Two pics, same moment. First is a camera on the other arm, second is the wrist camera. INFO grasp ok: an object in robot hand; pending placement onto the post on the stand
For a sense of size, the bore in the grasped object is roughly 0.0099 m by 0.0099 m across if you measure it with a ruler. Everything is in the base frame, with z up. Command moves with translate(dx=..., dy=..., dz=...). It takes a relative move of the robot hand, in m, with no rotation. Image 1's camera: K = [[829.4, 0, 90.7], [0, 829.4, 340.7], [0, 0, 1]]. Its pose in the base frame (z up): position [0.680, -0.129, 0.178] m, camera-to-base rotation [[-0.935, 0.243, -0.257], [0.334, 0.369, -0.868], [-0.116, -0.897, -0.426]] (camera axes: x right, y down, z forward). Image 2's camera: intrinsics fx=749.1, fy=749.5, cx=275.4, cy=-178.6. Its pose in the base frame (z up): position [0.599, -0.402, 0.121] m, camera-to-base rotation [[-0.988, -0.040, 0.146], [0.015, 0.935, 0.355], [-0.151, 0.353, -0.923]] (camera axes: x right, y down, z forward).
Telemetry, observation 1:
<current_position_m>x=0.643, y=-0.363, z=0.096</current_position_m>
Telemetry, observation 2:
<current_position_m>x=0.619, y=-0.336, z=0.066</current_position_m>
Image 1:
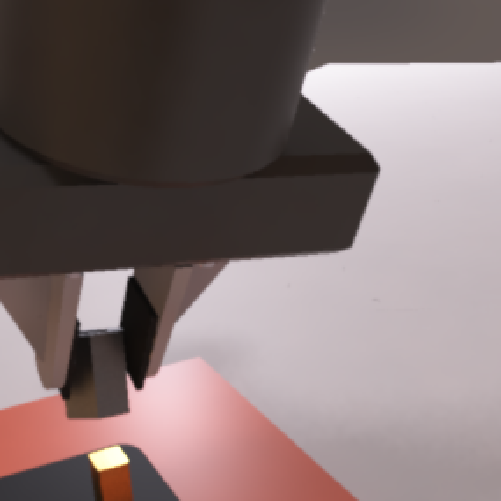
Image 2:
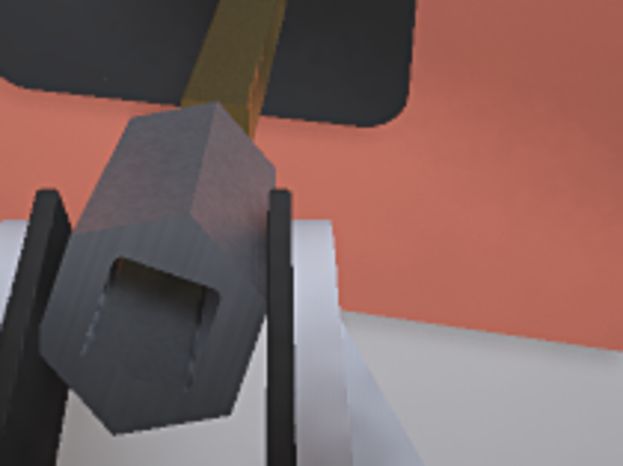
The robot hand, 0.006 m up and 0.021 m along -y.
translate(dx=0.000, dy=-0.021, dz=0.006)
